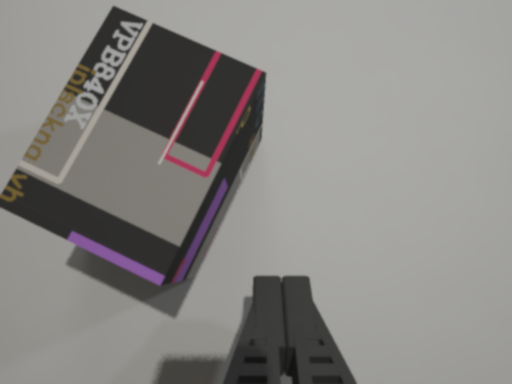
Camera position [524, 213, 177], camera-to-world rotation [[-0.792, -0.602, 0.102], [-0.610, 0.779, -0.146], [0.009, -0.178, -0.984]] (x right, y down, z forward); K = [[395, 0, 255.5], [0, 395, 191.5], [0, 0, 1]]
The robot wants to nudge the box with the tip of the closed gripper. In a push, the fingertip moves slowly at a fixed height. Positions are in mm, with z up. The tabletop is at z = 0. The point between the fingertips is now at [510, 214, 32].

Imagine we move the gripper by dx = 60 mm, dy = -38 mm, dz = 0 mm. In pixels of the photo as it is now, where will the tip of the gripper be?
[216, 113]

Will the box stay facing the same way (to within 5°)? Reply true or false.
false

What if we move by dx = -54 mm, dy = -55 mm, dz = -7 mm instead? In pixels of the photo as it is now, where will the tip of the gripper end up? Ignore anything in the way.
[478, 260]

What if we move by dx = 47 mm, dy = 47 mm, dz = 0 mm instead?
[93, 317]

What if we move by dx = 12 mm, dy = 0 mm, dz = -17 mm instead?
[253, 269]

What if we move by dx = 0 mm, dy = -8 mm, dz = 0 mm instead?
[294, 272]

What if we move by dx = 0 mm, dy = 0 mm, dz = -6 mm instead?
[279, 289]

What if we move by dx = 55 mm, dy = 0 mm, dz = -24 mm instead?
[175, 207]
